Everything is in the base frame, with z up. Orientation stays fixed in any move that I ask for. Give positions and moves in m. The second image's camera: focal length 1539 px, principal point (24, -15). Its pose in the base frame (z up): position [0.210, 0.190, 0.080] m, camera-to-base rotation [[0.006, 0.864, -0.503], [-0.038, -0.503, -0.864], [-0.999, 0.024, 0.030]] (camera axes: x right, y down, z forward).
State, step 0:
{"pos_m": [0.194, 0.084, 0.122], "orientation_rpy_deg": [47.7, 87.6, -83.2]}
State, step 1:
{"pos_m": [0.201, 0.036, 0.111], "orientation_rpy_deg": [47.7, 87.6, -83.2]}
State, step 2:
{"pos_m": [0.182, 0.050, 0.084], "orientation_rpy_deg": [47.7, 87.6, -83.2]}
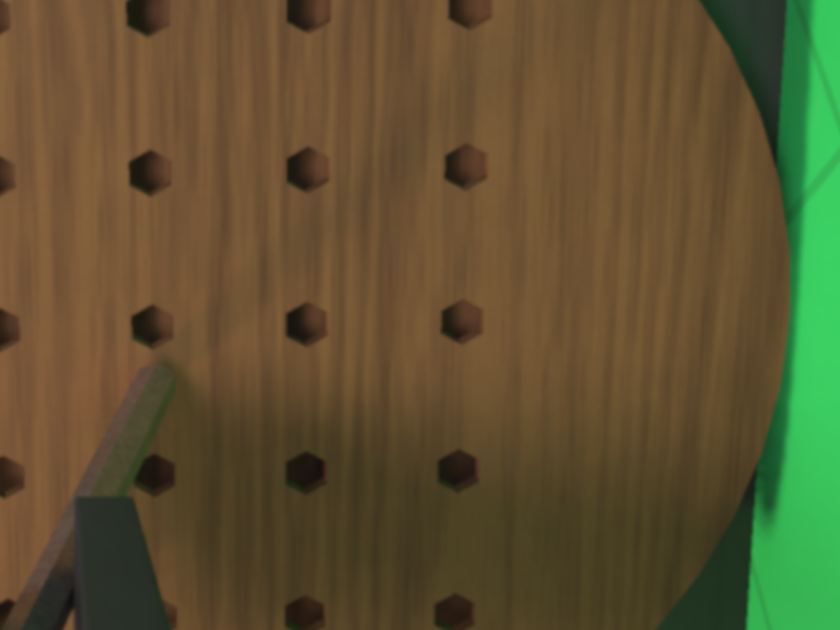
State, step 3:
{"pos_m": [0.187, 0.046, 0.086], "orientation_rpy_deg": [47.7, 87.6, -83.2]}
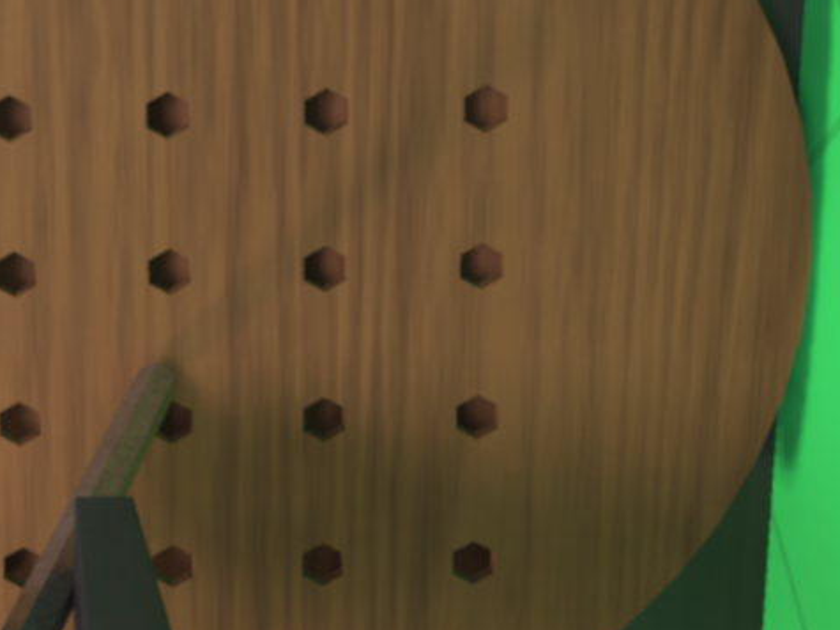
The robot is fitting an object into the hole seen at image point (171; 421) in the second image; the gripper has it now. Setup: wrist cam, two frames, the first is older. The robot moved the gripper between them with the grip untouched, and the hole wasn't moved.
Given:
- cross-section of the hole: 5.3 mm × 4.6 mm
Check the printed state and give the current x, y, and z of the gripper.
[0.187, 0.046, 0.086]
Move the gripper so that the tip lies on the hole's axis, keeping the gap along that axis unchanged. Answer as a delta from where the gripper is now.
[0.004, -0.004, -0.001]
